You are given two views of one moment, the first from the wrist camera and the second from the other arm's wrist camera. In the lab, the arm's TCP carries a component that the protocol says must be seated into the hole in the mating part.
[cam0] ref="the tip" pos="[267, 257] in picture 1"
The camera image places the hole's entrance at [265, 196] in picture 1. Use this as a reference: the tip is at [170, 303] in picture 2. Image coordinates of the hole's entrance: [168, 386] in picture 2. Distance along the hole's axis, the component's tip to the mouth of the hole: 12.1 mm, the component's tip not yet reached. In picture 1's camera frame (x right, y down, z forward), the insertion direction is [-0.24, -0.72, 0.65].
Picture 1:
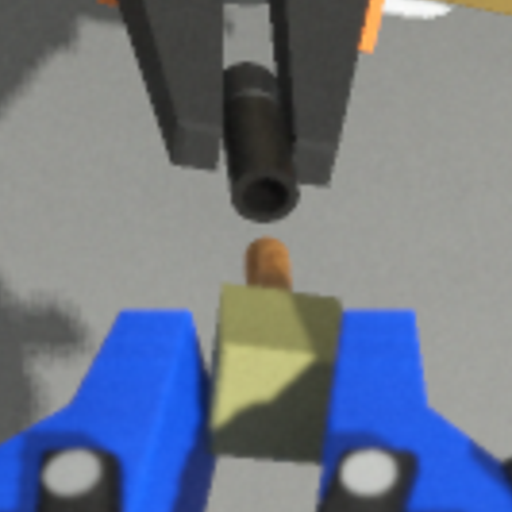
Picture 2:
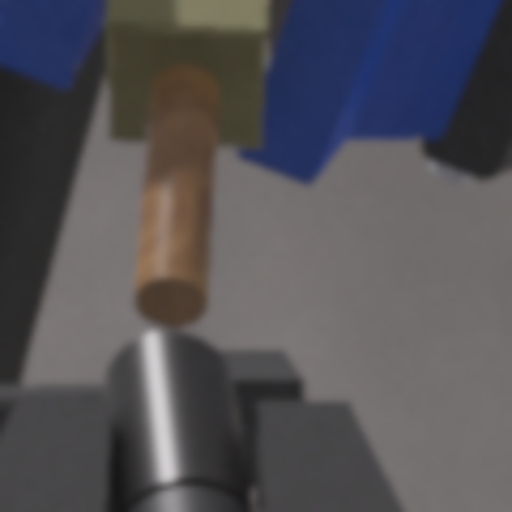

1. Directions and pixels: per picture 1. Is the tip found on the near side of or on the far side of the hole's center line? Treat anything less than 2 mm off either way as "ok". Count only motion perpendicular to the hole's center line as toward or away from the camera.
ok

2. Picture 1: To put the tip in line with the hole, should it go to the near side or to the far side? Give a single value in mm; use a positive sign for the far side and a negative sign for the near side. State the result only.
-0.2

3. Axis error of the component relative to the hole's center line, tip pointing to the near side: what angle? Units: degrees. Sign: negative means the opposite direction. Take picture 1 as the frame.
-18

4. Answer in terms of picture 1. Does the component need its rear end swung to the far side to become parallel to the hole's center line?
yes

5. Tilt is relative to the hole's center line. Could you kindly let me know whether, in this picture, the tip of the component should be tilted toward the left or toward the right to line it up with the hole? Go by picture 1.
The tip should be tilted toward the left.

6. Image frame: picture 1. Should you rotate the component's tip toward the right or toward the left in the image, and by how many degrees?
Toward the left, 2°
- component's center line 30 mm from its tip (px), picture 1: [275, 369]
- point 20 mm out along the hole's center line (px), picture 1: [283, 296]
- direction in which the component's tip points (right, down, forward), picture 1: [-0.20, -0.49, 0.85]
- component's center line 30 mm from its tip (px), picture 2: [189, 35]
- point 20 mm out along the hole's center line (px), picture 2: [150, 244]
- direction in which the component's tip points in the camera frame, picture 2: [0.01, 0.82, -0.57]
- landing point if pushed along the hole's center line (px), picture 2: [182, 392]
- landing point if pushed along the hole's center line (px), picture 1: [257, 198]

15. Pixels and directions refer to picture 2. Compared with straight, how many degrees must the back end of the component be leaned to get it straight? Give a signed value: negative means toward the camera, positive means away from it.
+16°

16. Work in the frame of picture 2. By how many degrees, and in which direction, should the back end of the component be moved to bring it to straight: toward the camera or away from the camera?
16°, away from the camera

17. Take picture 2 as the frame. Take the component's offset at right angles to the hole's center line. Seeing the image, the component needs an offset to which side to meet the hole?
The left

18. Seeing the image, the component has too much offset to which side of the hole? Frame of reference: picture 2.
The right
